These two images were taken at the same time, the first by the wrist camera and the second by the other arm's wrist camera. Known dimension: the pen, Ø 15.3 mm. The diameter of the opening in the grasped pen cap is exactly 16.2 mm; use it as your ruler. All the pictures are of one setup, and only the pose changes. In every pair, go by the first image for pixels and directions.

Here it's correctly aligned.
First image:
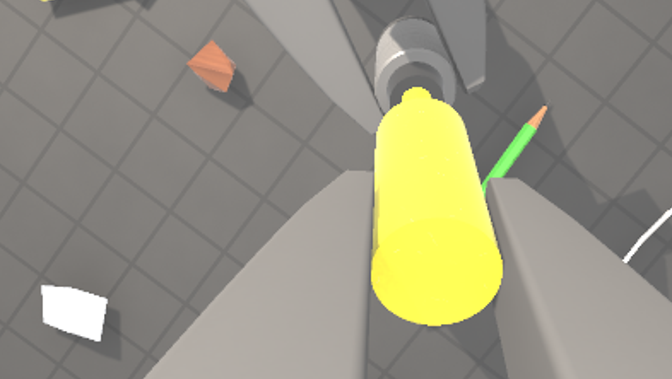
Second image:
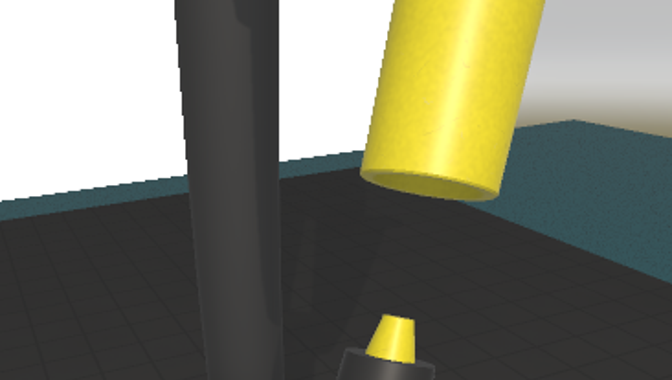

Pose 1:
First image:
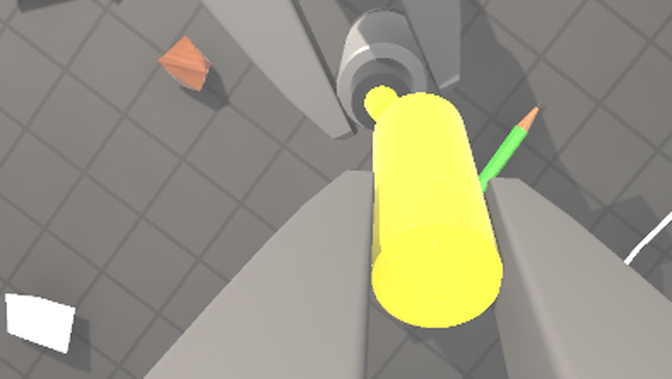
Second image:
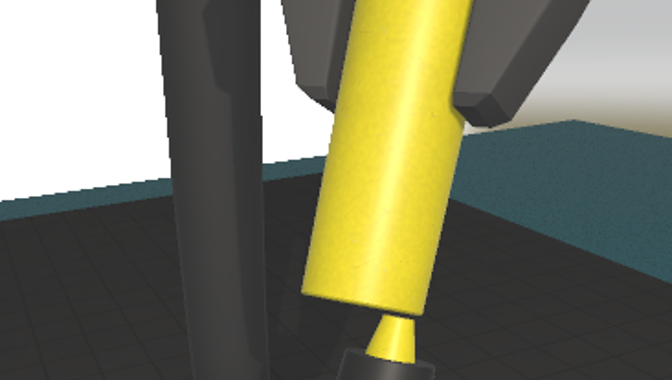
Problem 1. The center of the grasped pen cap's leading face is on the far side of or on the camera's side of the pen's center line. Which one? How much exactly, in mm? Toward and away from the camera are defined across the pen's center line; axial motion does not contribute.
5.5 mm to the far side
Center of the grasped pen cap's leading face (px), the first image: (418, 135)
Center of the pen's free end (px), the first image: (381, 112)
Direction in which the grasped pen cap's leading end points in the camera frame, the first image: [0.05, -0.55, 0.84]

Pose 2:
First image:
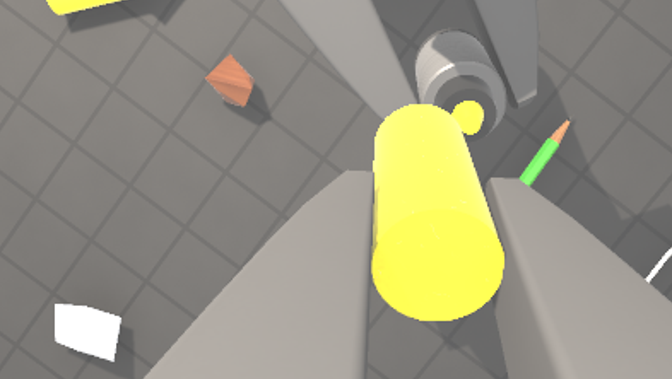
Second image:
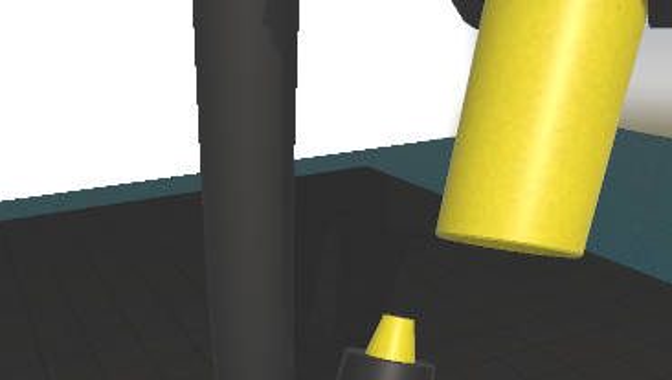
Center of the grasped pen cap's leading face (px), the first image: (418, 146)
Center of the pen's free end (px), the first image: (470, 125)
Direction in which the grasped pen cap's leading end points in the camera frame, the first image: [0.06, -0.47, 0.88]
